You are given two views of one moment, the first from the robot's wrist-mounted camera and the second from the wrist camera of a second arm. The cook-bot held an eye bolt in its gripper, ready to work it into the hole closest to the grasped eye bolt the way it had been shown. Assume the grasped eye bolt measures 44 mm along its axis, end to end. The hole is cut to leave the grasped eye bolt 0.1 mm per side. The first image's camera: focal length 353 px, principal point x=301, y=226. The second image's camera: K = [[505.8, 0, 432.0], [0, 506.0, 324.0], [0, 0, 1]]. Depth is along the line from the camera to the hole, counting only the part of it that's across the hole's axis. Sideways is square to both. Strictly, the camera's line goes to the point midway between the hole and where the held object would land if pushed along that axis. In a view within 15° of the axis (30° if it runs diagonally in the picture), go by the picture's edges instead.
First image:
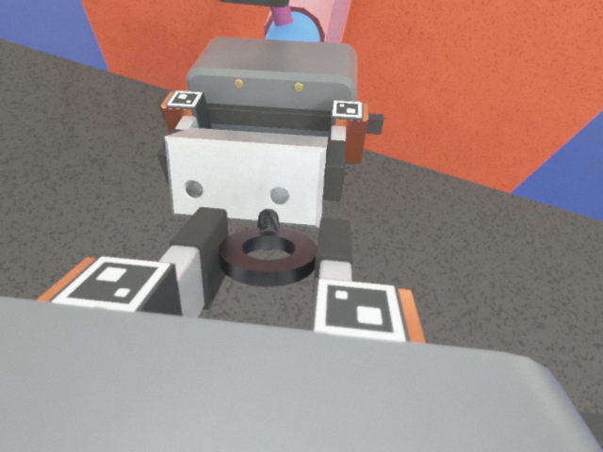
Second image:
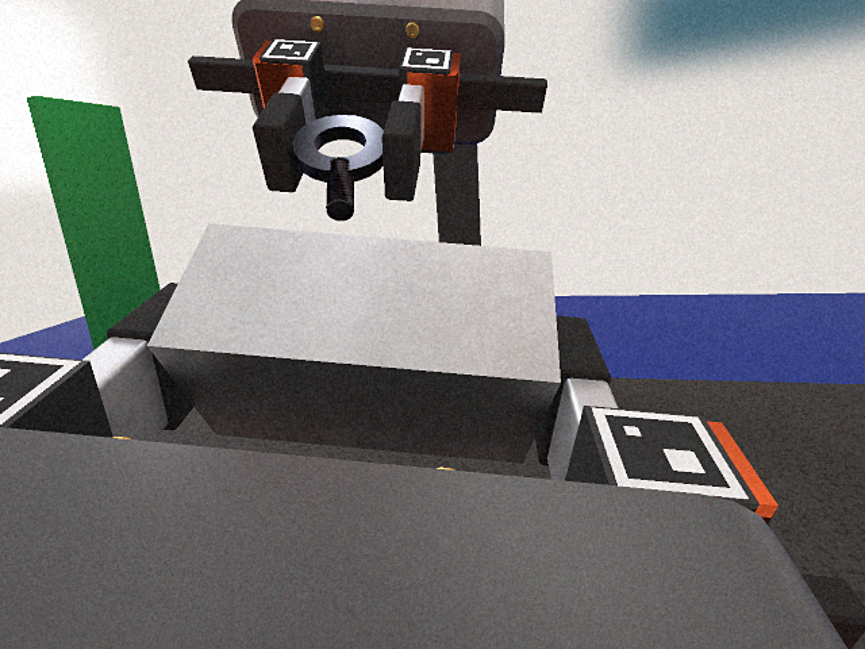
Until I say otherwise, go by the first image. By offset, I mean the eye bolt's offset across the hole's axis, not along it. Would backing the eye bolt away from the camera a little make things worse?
No
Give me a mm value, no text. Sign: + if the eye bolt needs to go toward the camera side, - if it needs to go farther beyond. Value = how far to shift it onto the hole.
-1.1
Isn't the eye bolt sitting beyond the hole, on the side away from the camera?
No
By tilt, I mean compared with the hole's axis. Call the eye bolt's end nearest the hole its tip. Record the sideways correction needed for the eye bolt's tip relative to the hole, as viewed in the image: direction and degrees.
Right, 9.6°
